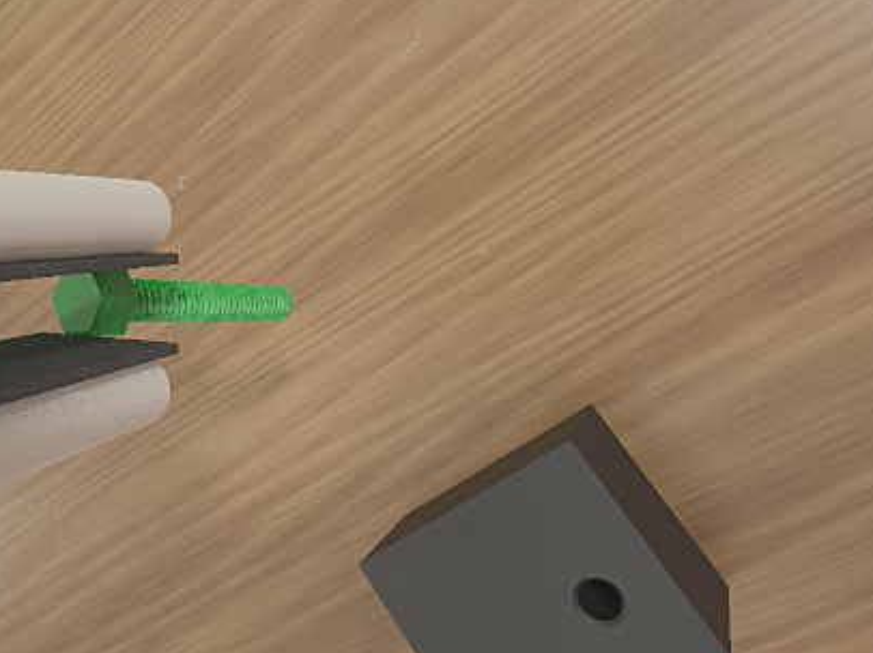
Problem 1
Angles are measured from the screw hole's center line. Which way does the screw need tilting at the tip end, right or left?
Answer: Left
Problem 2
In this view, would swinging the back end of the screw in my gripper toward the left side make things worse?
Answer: Yes
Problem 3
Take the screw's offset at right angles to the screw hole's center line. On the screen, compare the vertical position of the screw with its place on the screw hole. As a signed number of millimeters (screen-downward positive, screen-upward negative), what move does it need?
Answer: +39.9 mm
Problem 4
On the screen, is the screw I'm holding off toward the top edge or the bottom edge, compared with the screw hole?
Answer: top
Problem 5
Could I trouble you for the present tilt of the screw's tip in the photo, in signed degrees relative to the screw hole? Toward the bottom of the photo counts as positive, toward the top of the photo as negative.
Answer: +6.6°
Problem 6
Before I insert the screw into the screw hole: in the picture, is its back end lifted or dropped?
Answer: Lifted
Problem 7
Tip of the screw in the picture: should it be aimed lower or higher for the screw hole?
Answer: higher
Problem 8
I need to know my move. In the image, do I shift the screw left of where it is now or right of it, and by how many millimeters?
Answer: Right of it, 39.8 mm
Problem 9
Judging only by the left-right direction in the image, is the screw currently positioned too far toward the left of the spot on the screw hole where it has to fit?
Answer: Yes
